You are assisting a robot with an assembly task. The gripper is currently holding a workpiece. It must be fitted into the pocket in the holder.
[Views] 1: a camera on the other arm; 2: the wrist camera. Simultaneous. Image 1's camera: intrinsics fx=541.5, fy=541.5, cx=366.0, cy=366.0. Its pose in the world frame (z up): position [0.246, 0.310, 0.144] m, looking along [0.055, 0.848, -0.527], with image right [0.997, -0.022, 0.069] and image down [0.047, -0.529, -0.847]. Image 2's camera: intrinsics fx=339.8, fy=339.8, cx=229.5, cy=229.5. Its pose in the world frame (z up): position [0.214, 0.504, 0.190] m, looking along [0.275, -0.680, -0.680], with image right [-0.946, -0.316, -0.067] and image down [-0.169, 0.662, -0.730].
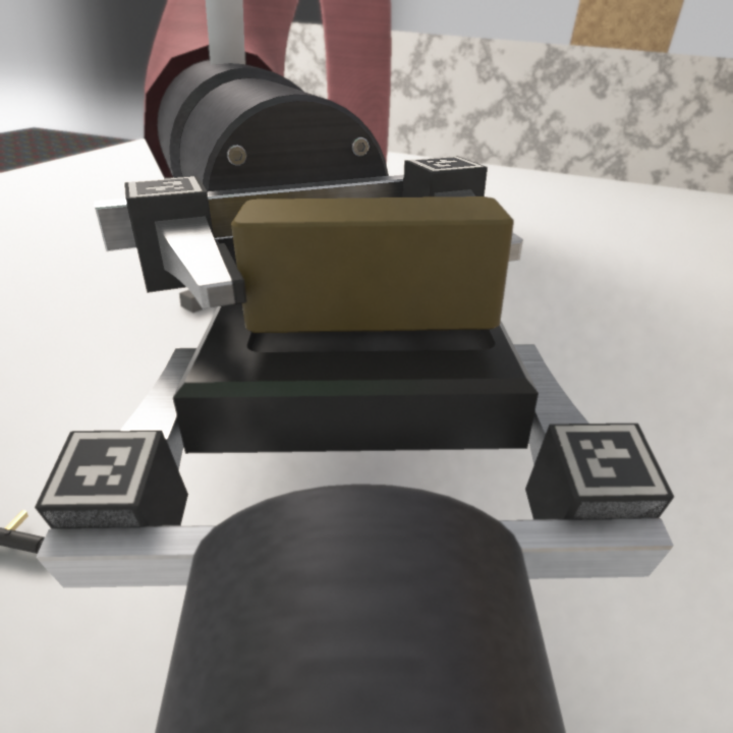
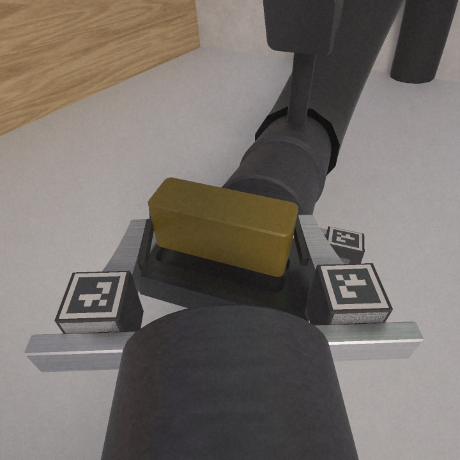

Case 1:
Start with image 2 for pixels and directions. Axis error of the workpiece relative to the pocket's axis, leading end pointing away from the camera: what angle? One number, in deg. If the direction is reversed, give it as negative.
0

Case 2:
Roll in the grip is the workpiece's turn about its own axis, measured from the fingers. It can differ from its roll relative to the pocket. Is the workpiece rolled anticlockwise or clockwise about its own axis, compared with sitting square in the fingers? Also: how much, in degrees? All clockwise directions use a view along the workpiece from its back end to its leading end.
Clockwise, 20°

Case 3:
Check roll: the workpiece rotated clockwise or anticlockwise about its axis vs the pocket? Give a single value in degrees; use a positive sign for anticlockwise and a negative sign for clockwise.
0

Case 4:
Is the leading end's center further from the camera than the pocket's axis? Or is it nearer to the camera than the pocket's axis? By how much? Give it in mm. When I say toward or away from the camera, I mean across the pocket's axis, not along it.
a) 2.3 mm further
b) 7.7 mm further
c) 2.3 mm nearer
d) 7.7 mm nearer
a

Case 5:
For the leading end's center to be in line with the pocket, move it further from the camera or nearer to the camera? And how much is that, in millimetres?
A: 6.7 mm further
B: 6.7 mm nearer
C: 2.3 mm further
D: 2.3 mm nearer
D

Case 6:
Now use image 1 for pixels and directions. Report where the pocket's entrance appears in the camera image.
(370, 329)

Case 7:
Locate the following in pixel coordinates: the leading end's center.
(372, 313)

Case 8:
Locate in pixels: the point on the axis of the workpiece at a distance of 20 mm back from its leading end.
(372, 221)

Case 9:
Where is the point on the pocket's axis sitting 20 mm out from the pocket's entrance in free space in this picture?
(370, 243)

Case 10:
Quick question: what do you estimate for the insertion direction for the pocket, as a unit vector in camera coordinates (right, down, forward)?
[0.00, 0.85, 0.52]

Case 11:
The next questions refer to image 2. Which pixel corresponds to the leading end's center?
(223, 245)

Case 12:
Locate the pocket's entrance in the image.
(222, 258)

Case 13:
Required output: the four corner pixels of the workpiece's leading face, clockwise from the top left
(174, 218), (290, 246), (281, 277), (156, 245)

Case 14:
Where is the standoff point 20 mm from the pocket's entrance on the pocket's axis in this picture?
(221, 223)

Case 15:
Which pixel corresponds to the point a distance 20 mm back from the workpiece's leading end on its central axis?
(222, 208)

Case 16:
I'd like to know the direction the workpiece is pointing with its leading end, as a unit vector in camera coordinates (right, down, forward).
[0.00, 0.71, 0.71]

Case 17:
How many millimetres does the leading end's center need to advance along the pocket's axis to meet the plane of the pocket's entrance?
5.3 mm

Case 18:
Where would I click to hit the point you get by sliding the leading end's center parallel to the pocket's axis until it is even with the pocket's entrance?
(223, 254)

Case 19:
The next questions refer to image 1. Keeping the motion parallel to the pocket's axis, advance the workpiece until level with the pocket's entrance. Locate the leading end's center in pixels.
(372, 334)
